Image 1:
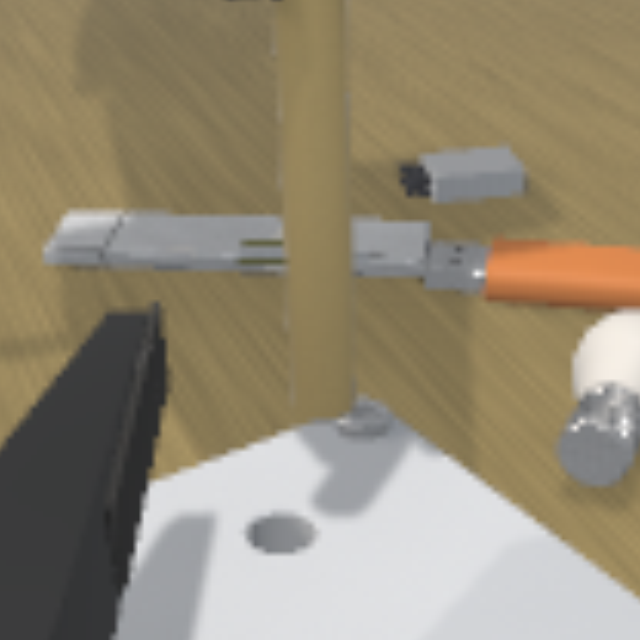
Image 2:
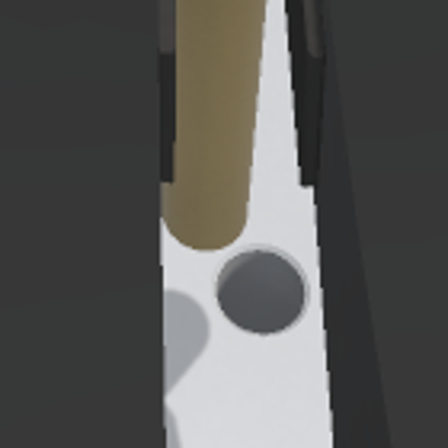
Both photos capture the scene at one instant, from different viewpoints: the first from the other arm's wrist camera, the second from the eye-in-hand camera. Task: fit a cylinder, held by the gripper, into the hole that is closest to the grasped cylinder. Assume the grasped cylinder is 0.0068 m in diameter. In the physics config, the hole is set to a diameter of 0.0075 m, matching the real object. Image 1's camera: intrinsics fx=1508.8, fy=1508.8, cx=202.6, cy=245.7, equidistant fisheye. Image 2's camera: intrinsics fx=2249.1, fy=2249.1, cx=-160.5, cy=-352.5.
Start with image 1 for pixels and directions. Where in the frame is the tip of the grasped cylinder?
[323, 405]

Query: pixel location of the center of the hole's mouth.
[282, 530]

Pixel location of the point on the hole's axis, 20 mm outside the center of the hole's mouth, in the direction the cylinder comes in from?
[275, 375]

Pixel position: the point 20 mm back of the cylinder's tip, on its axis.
[318, 234]

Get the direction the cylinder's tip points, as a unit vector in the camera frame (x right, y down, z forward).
[0.06, 0.89, 0.44]

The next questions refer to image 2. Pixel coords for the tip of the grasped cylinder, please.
[204, 213]

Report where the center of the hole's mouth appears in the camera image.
[260, 289]

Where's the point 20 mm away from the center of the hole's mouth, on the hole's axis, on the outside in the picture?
[271, 184]

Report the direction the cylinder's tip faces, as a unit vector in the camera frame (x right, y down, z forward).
[0.10, 0.63, 0.77]

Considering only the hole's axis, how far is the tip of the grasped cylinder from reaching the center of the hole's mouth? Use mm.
15.2 mm

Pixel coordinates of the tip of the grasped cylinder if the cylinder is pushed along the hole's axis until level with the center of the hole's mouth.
[200, 291]

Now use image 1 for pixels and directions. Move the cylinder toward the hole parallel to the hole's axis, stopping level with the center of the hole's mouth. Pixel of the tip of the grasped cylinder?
[326, 521]

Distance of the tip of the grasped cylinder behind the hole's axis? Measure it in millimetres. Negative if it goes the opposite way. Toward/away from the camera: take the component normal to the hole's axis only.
1.5

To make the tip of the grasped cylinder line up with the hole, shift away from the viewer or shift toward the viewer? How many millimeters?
1.5 mm toward

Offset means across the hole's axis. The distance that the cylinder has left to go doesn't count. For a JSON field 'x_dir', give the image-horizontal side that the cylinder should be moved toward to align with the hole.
left

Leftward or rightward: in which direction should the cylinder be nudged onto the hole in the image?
Leftward

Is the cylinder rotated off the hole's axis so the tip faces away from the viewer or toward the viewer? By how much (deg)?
0°
